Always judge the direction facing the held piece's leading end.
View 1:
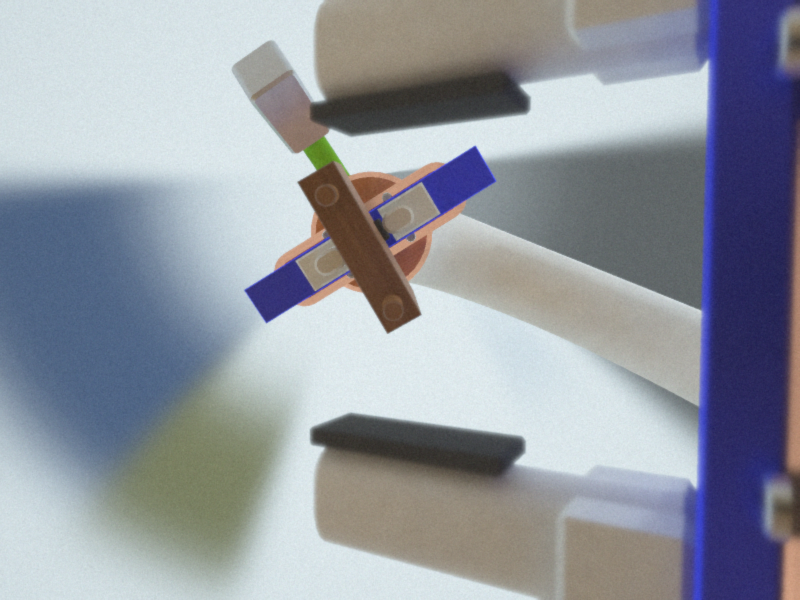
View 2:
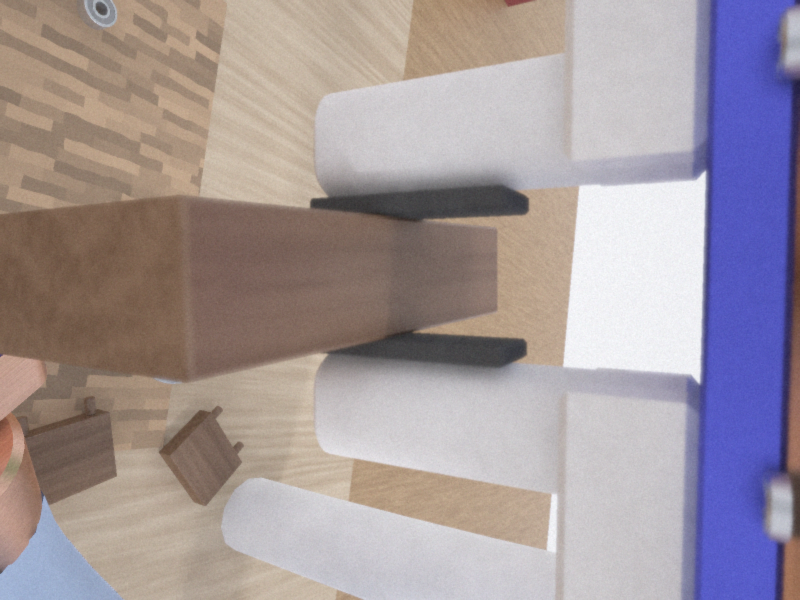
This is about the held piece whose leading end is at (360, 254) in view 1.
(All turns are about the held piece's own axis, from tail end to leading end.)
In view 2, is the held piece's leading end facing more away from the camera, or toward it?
Away
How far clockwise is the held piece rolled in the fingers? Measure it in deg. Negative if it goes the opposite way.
+2
